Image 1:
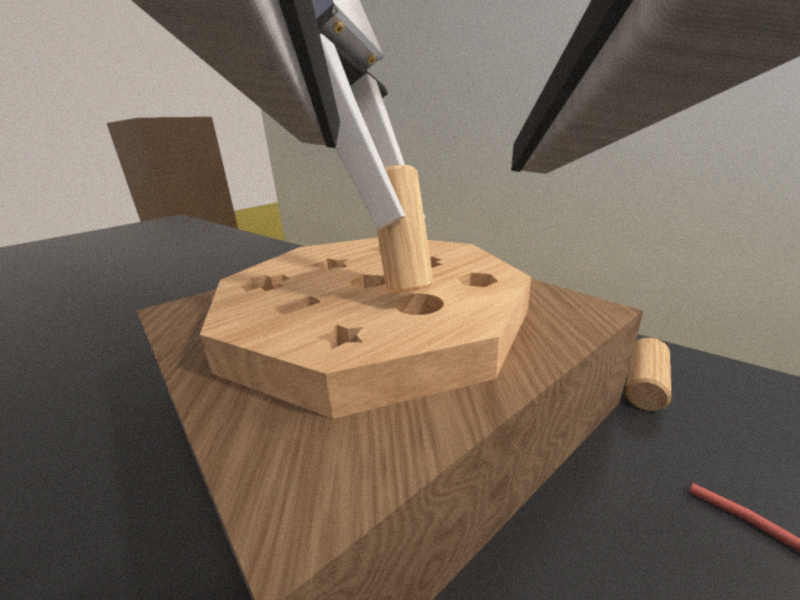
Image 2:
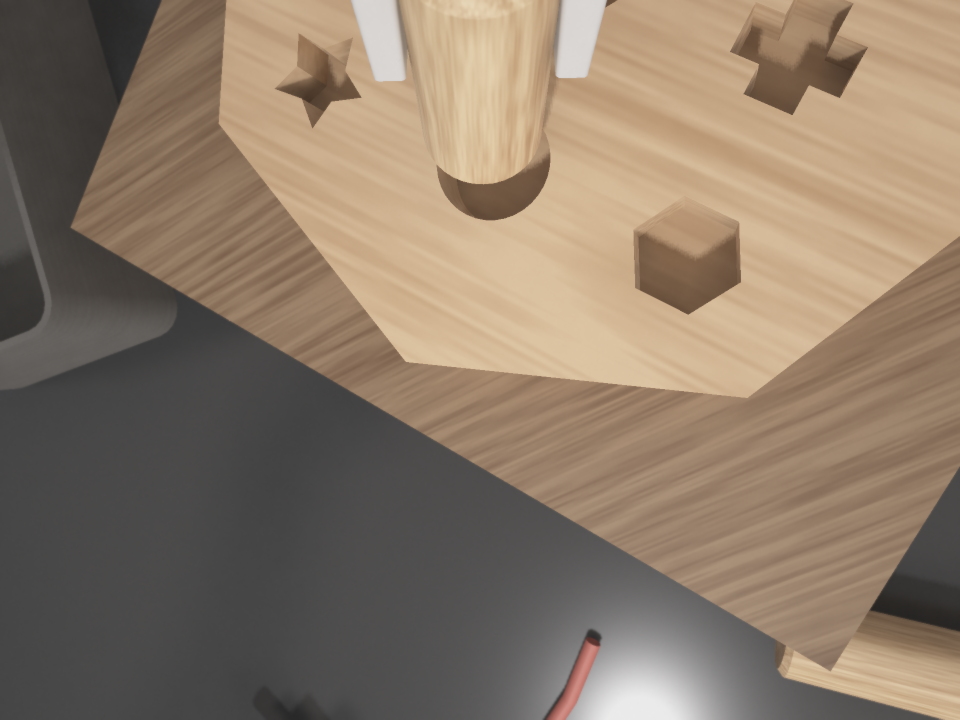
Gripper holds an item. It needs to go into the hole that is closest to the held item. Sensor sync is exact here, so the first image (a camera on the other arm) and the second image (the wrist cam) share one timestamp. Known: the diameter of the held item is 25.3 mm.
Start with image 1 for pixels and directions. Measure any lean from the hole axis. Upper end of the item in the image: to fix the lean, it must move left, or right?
right
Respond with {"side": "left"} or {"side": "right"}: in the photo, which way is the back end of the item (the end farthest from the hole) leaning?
{"side": "left"}
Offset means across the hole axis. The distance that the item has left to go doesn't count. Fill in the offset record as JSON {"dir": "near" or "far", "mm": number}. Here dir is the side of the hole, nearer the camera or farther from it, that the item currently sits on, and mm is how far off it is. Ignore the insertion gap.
{"dir": "far", "mm": 1.5}
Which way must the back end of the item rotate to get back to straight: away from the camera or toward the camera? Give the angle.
Toward the camera, 18°
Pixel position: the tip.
[410, 289]
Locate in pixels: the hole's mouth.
[418, 303]
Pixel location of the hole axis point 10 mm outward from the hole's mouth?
[418, 286]
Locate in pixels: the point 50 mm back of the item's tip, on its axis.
[395, 193]
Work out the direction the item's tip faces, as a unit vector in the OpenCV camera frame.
[0.15, 0.98, 0.12]
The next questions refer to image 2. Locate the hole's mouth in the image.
[492, 161]
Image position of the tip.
[482, 132]
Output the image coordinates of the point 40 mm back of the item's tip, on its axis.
[479, 21]
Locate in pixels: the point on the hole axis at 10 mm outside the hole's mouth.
[480, 151]
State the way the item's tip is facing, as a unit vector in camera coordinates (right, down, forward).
[0.01, 0.18, 0.98]
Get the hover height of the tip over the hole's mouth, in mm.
7.8 mm
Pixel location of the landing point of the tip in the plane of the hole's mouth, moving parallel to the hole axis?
[491, 140]
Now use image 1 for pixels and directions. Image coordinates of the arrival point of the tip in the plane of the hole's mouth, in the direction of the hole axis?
[410, 302]
